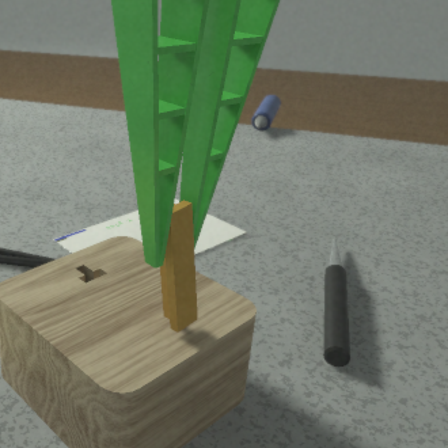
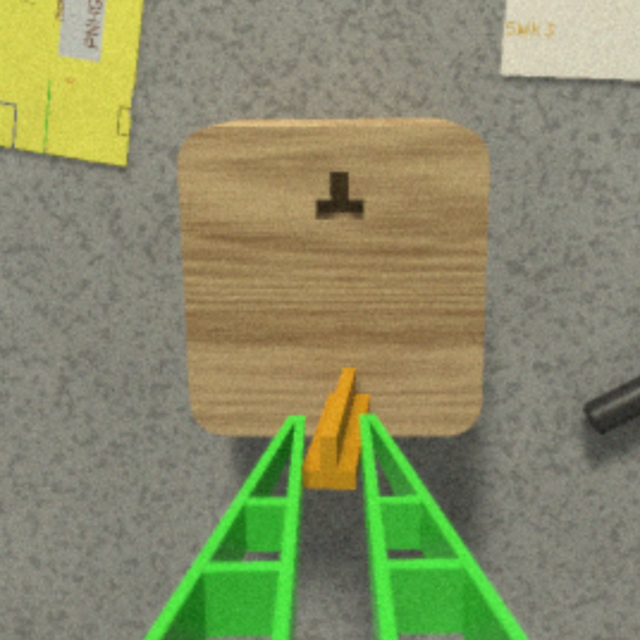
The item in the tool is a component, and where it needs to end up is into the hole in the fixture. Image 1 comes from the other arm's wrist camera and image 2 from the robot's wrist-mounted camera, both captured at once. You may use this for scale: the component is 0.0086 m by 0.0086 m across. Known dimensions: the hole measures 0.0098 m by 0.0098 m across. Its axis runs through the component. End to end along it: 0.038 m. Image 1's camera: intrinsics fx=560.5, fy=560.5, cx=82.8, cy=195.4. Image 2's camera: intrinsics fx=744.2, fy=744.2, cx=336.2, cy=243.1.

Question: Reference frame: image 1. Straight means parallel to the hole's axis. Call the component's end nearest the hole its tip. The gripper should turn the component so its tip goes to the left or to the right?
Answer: So the tip goes to the left.

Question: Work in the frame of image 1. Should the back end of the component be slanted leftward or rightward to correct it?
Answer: It should be slanted rightward.

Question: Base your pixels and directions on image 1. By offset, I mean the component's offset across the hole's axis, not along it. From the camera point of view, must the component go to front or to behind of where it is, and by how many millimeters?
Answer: To behind, 27.6 mm

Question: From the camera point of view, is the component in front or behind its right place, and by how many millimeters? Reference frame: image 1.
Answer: In front, 27.6 mm

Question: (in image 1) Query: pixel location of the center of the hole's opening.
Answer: [87, 272]

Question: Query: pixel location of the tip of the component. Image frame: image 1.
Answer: [177, 320]

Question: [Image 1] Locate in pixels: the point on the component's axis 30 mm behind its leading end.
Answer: [171, 230]

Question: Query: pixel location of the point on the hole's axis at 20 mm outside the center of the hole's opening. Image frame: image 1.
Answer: [87, 220]

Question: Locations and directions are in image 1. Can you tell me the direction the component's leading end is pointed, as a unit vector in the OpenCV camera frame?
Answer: [0.12, 0.91, 0.39]

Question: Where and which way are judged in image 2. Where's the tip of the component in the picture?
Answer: [349, 387]

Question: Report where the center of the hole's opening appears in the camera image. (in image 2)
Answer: [339, 196]

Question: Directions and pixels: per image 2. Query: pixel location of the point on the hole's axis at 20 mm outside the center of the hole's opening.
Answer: [337, 212]

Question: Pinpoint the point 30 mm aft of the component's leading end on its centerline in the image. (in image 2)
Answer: [333, 443]

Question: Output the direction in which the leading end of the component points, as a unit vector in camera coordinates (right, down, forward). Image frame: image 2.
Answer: [0.11, -0.12, 0.99]

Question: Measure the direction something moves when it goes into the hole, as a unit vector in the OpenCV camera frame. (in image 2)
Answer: [0.02, -0.20, 0.98]

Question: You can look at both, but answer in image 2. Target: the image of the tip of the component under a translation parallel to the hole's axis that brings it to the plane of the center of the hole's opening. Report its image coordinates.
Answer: [349, 383]

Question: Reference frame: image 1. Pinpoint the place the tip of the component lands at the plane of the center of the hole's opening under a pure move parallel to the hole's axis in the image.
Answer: [176, 325]
